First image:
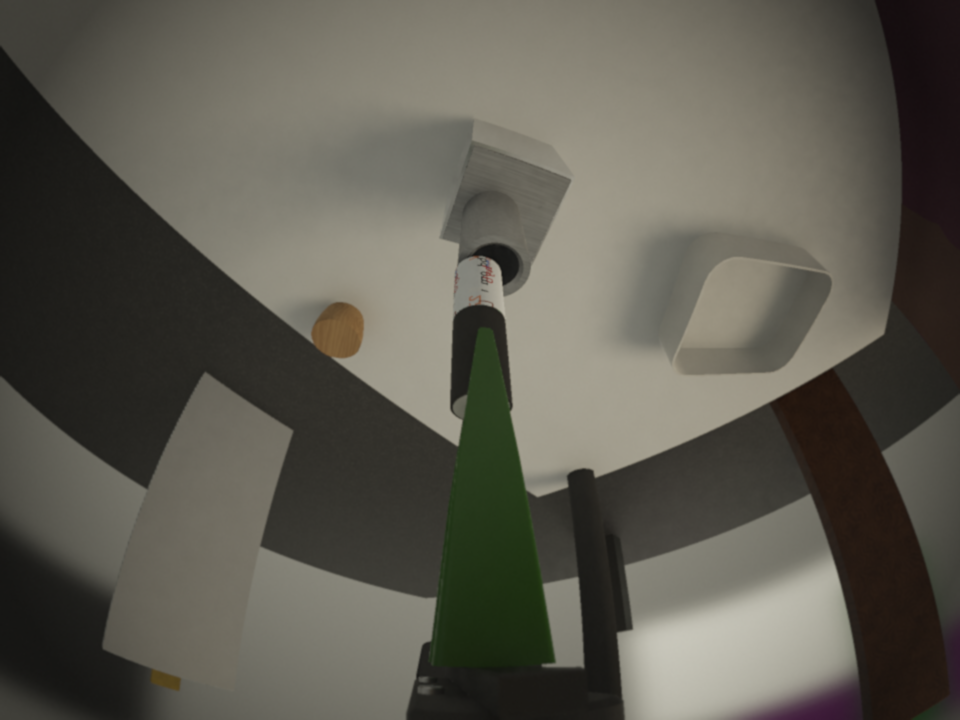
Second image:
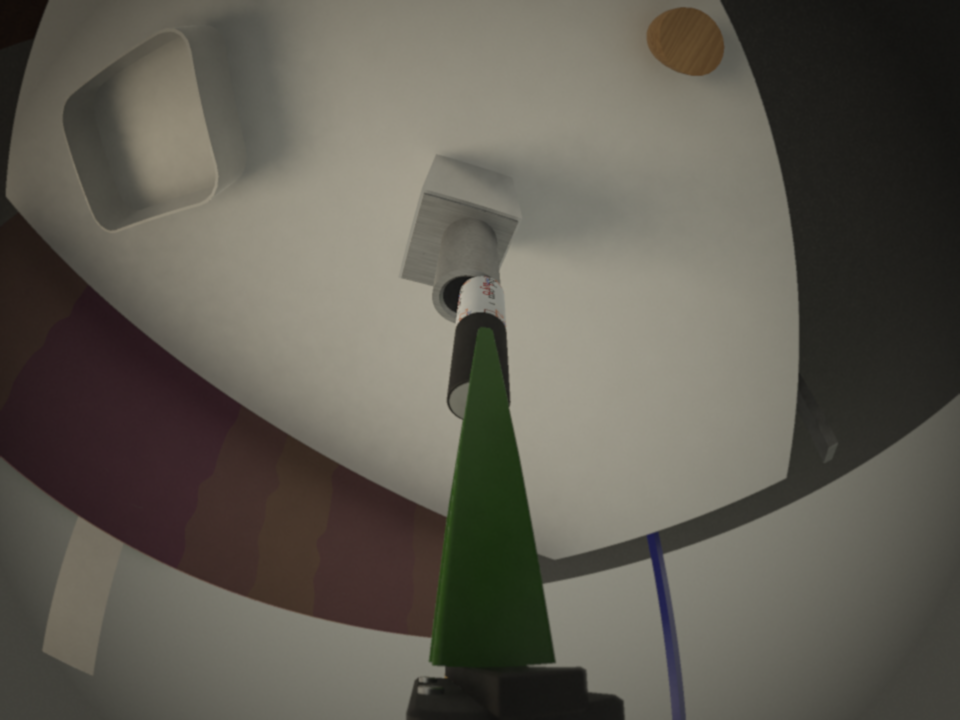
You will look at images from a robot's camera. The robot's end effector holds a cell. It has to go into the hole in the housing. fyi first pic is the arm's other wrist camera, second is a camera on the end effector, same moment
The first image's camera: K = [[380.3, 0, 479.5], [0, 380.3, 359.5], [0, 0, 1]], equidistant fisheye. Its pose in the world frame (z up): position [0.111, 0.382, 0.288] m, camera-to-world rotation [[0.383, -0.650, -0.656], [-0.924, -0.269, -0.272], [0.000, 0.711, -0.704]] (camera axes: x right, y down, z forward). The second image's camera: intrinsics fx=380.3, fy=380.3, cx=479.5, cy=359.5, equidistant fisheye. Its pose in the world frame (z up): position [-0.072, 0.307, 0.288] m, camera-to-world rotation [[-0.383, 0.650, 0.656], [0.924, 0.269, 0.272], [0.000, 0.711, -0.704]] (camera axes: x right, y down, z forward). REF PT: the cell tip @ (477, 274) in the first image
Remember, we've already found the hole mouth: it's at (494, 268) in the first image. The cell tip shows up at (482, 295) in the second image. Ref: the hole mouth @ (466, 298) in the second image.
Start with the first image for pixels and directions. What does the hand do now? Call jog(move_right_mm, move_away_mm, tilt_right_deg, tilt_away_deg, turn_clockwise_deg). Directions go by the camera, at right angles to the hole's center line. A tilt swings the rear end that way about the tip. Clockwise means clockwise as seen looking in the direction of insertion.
jog(7.4, -2.3, -1, -6, 0)
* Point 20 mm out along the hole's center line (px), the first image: (495, 293)
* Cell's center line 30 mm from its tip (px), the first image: (479, 321)
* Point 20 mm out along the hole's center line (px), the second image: (465, 325)
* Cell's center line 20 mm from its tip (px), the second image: (481, 318)
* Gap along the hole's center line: 1 mm
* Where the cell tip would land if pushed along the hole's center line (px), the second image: (482, 294)
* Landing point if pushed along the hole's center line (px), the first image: (477, 273)

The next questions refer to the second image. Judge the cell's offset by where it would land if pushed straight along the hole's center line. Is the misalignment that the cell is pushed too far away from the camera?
No

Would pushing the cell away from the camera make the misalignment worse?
No

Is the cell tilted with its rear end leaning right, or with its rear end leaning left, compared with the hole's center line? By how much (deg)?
Left, 1°
